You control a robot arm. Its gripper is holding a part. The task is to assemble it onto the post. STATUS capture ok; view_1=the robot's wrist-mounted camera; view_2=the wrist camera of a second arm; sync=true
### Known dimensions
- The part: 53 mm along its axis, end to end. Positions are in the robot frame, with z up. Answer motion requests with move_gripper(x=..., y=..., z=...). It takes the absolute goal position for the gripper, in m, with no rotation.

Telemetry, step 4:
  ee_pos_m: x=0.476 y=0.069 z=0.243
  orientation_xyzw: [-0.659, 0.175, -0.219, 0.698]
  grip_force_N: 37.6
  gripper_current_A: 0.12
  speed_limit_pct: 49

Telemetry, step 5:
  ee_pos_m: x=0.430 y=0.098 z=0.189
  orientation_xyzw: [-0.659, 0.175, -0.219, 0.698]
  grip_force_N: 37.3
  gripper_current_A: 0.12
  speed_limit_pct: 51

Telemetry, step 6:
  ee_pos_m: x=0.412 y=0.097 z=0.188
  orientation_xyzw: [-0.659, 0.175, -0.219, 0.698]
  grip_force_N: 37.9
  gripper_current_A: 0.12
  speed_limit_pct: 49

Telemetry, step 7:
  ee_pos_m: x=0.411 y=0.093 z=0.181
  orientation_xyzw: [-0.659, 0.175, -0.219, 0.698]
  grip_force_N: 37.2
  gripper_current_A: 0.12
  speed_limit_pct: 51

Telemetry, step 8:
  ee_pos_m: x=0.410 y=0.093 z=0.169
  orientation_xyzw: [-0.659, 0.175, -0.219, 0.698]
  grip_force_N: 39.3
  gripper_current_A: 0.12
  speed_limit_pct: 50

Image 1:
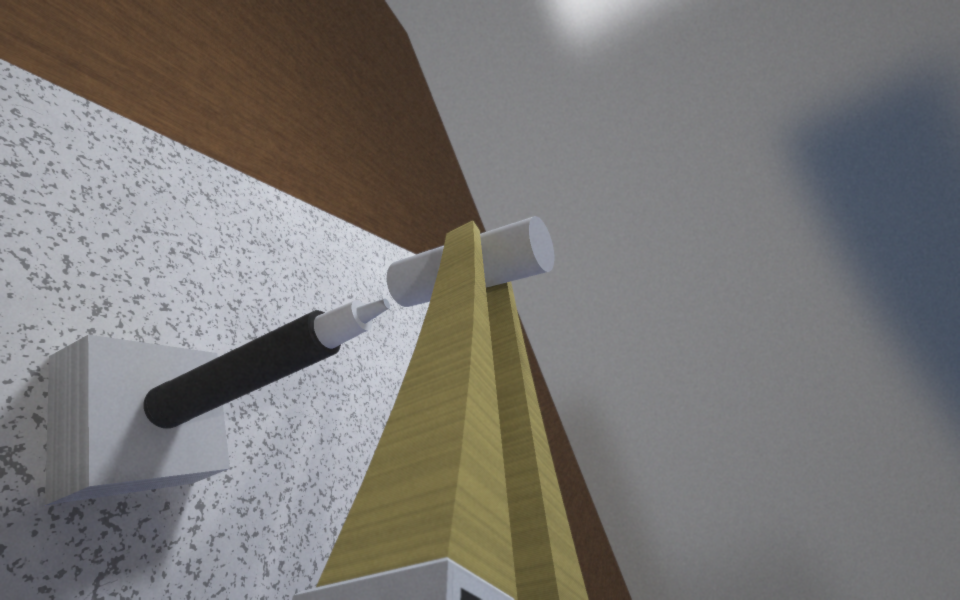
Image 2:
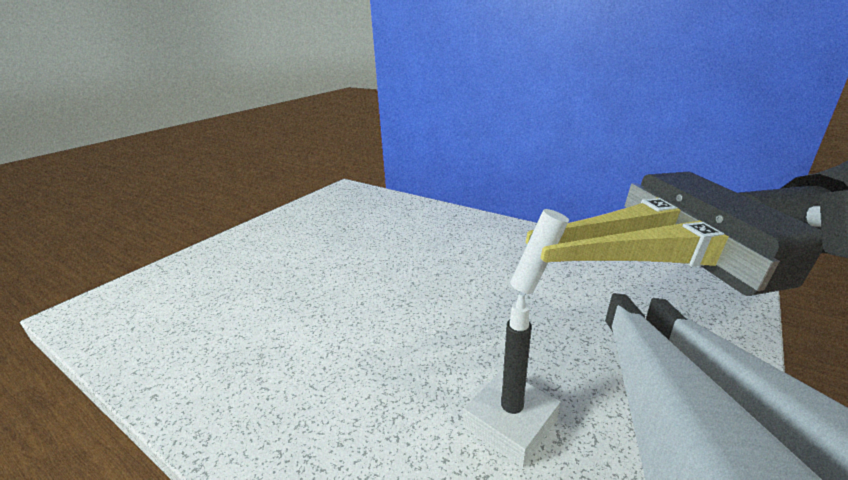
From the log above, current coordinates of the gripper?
x=0.410 y=0.093 z=0.169
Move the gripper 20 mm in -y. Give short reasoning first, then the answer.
Now at x=0.410 y=0.093 z=0.169
Move by x=0.000 y=-0.020 z=0.000
x: 0.410 + 0.000 = 0.410
y: 0.093 - 0.020 = 0.073
z: 0.169 + 0.000 = 0.169
Answer: move_gripper(x=0.410, y=0.073, z=0.169)
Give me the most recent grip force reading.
39.3 N
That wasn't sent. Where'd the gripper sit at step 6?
x=0.412 y=0.097 z=0.188
